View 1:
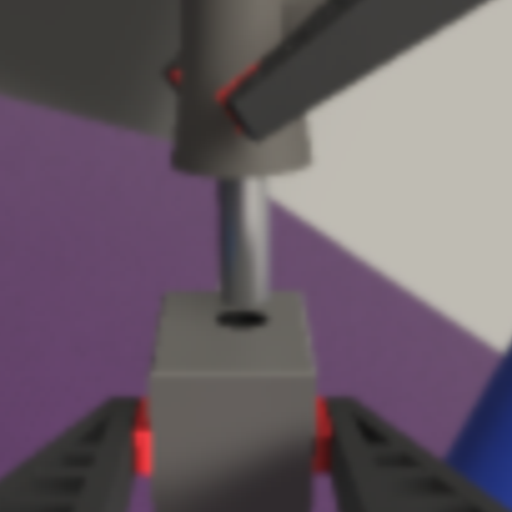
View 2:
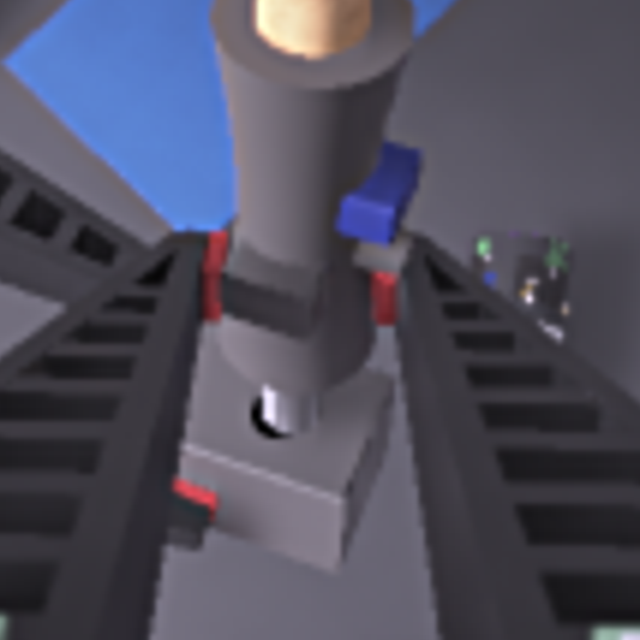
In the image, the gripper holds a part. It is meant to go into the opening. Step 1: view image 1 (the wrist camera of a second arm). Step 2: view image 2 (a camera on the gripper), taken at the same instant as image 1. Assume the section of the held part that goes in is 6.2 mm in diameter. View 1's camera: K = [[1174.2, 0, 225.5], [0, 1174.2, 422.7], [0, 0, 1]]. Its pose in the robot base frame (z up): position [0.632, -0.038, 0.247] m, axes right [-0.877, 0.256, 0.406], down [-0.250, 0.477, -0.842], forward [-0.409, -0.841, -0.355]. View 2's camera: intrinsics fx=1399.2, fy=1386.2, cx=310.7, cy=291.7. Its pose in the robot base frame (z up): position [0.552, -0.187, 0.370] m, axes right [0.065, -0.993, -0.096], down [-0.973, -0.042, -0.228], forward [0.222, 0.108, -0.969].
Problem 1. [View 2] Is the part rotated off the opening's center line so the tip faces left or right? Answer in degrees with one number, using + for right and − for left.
-0.8
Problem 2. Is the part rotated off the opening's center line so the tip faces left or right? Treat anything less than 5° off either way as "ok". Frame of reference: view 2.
ok
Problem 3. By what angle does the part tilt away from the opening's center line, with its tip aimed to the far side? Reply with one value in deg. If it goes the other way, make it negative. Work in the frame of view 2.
-1.2
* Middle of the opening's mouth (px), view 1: (241, 319)
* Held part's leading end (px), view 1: (244, 300)
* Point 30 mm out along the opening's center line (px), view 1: (243, 70)
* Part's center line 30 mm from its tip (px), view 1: (239, 50)
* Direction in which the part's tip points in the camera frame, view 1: [0.03, 0.91, 0.41]
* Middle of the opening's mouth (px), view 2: (278, 414)
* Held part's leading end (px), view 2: (292, 413)
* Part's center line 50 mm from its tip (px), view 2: (308, 112)
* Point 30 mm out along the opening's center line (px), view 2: (280, 261)
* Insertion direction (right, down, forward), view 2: [-0.02, 0.59, 0.81]
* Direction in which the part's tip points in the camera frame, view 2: [-0.04, 0.61, 0.79]
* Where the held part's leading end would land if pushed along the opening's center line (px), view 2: (292, 422)
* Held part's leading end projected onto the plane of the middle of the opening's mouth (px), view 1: (244, 314)
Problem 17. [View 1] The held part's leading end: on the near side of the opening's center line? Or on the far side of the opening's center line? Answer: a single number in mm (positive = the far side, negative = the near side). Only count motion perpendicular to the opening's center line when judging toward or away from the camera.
1.8
